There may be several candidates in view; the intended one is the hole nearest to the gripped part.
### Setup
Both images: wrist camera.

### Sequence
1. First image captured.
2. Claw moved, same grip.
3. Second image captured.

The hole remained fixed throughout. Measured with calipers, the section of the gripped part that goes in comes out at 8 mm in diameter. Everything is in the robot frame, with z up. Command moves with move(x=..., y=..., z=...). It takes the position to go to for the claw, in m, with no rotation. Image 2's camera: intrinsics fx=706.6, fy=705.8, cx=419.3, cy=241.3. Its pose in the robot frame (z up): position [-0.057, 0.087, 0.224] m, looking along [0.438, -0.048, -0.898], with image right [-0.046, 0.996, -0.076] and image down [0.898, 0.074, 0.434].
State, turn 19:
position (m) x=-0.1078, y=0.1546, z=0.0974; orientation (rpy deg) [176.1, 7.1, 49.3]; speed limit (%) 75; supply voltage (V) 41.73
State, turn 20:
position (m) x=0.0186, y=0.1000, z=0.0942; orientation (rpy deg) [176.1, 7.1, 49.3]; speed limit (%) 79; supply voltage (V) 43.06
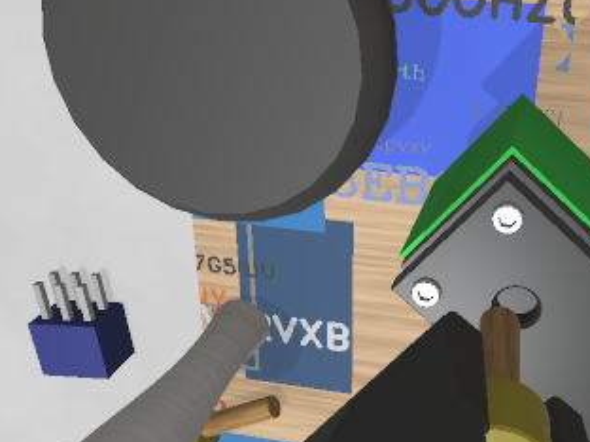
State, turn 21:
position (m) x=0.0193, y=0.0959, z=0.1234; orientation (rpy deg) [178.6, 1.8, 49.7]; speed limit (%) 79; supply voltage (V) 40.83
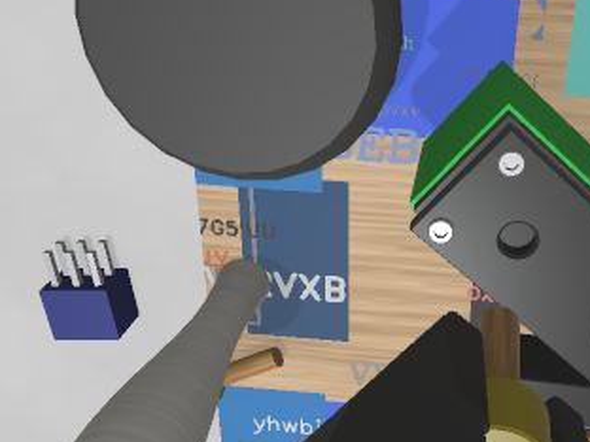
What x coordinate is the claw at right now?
0.0193 m
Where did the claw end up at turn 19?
x=-0.1078, y=0.1546, z=0.0974
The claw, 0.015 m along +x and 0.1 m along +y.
move(x=0.0343, y=0.1959, z=0.1234)
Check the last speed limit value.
79%
